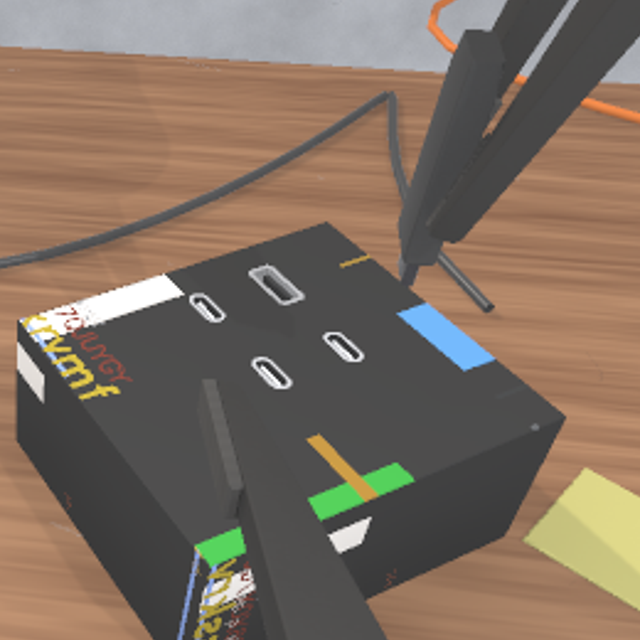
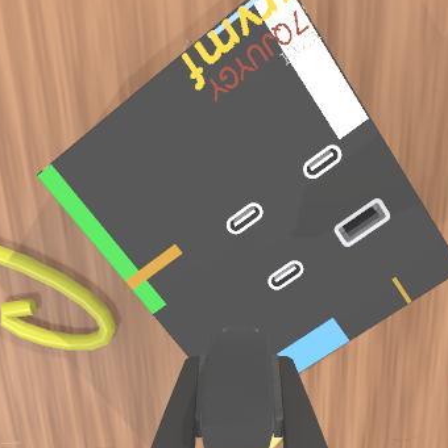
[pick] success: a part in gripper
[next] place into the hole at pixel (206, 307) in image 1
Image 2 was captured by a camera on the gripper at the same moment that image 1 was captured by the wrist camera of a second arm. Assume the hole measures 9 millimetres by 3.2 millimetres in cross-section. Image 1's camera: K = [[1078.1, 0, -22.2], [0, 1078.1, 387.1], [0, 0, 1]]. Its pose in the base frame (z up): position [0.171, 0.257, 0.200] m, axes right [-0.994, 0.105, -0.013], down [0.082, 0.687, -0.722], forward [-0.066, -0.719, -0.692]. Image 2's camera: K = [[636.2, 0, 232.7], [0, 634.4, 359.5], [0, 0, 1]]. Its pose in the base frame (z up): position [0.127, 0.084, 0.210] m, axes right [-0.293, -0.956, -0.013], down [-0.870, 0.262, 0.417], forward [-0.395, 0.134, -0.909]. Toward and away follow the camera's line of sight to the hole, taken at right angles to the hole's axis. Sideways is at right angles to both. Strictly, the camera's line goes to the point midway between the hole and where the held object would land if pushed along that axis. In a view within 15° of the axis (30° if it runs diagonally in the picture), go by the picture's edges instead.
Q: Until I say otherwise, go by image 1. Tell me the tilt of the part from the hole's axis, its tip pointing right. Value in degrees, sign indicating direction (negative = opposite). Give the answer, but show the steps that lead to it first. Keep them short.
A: Tip at (405, 274)
30 mm back along its center line: (452, 139)
If it were straight, that would be at (450, 137)
The difference has a component of 2.2 px right
At about 6.11 px/mm, that's 2.2 / 6.11 = 0.4 mm
Its tail end leans asin(0.4 / 30) = 1° that way, so its tip points left
Answer: -1
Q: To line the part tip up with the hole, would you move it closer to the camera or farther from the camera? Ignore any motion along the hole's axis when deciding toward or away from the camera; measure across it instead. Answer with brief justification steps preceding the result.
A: Tip at (405, 274), hole at (206, 307)
Gap along the axis ≈ 30.3 mm
Pushed straight in, it lands at (368, 387)
Its miss has a component of 43.5 px closer to the camera
Scale that way ≈ 2.9 px/mm
Offset = 43.5 / 2.9 = 15.0 mm
Answer: farther
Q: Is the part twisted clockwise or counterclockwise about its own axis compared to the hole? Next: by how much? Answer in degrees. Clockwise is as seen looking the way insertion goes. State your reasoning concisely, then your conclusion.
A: Across its tip, its midline runs from (398, 273) to (411, 275)
Matched to the hole, that would run from (400, 276) to (410, 272)
So it's rolled about 36° clockwise
Answer: clockwise, 36 deg
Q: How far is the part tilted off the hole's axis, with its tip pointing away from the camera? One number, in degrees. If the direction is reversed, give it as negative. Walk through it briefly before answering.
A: If it were straight, the part would be seen about 55° from end-on
It's seen about 54° from end-on
Its tail end leans 55 - 54 = 1° closer to the camera, so its tip points farther from the camera
Answer: 1
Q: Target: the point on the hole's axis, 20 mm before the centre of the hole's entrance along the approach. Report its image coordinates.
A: (219, 237)
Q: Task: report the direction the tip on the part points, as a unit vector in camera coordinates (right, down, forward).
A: [0.01, 0.71, 0.70]
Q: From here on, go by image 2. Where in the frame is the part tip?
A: (240, 331)
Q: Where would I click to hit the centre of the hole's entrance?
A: (322, 162)
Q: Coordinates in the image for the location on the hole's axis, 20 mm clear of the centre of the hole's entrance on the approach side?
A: (332, 173)
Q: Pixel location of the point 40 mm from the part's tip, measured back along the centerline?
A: (237, 416)
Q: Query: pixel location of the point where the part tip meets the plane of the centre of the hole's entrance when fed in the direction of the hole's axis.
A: (240, 290)
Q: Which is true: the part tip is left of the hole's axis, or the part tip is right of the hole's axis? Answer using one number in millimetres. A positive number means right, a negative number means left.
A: -20.8
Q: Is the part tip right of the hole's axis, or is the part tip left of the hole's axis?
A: left
